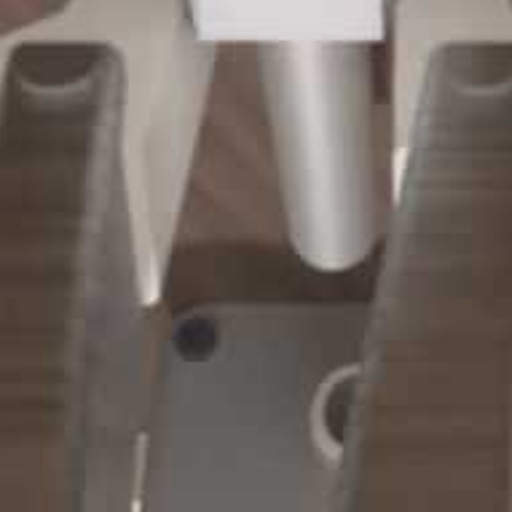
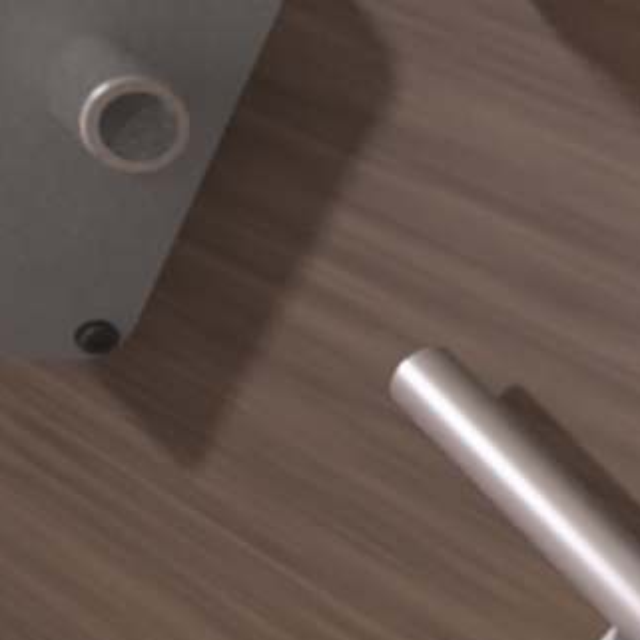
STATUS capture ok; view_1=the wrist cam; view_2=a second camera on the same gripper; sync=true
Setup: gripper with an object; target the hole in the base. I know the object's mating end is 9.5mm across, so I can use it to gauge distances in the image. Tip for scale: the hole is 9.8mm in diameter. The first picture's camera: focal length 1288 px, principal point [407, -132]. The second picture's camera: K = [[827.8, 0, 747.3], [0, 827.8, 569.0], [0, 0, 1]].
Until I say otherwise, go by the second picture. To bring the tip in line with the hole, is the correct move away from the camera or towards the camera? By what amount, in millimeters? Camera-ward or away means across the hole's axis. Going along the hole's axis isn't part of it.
Towards, 4.5 mm

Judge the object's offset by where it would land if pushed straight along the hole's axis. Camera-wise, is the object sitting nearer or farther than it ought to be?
farther

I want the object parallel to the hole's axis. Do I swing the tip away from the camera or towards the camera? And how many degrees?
Away, 0.5°

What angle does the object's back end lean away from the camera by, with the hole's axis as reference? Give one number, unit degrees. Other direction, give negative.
0.5
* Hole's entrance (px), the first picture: [358, 411]
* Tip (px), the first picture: [333, 226]
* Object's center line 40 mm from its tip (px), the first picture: [312, 32]
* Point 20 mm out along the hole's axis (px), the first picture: [352, 365]
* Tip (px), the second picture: [422, 374]
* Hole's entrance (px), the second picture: [139, 127]
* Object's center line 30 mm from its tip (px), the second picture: [580, 536]
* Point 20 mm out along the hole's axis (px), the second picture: [235, 225]
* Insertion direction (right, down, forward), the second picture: [-0.71, -0.69, 0.13]
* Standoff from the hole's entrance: 49.4 mm
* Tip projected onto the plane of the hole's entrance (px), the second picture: [185, 134]
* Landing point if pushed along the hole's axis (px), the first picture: [352, 368]

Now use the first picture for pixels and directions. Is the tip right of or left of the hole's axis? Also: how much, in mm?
Left, 0.1 mm
